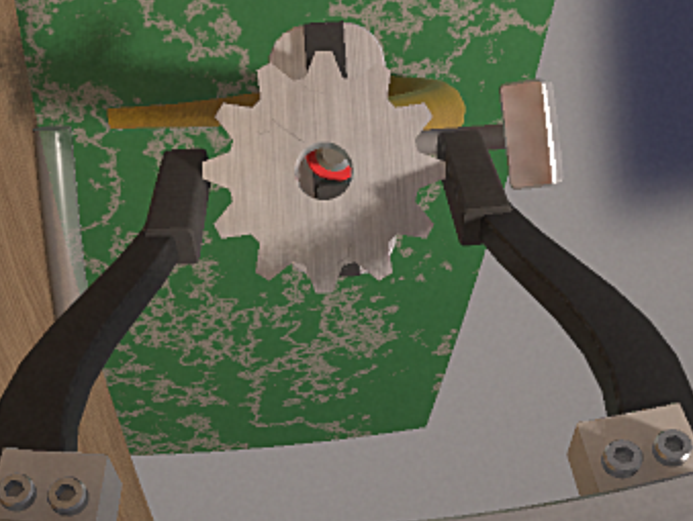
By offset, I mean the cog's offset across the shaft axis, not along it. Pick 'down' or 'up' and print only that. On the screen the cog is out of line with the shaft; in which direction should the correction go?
up
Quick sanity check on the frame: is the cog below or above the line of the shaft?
Below
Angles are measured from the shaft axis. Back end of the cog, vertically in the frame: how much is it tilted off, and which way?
5°, up
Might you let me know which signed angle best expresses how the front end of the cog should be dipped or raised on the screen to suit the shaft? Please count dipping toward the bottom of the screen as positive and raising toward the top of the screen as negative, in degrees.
-5°
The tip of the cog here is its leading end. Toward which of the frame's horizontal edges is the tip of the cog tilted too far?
Toward the bottom edge
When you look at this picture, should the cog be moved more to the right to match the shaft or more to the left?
right
